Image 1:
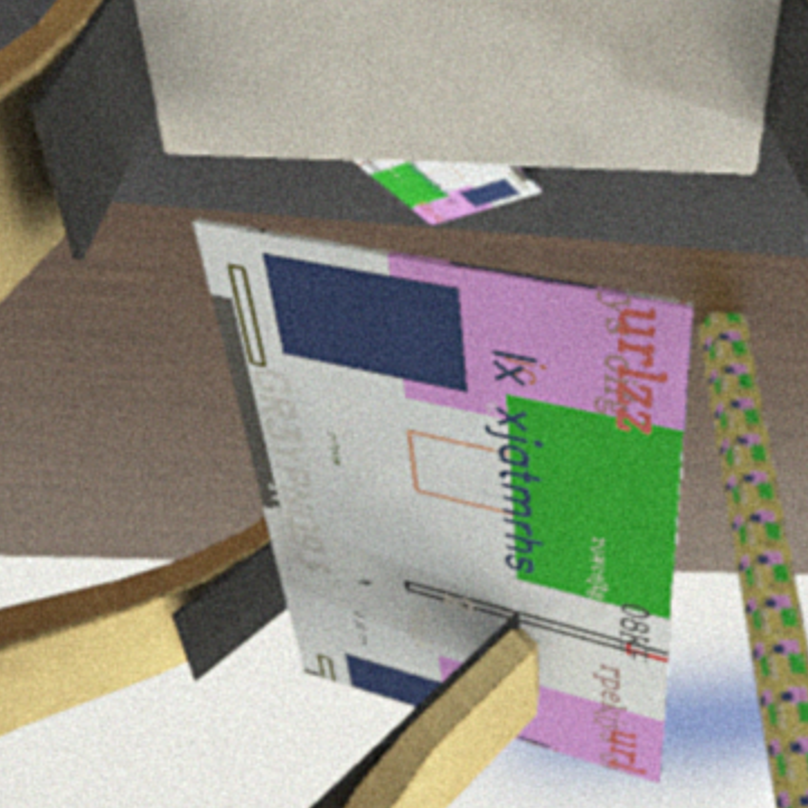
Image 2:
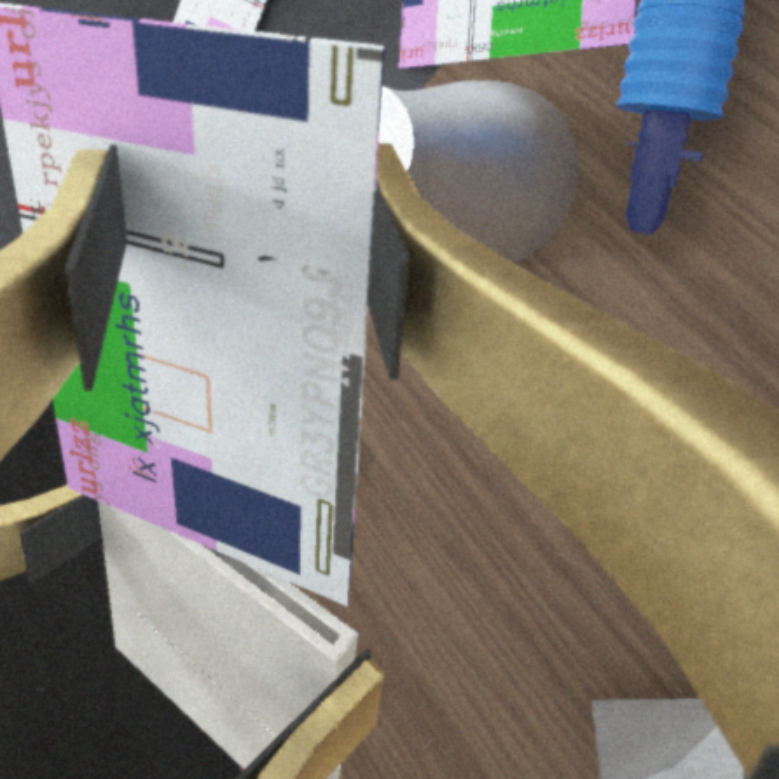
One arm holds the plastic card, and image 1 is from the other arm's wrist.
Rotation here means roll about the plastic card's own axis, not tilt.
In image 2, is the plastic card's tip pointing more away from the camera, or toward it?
away
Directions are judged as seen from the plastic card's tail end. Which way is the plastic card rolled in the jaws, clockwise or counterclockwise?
clockwise
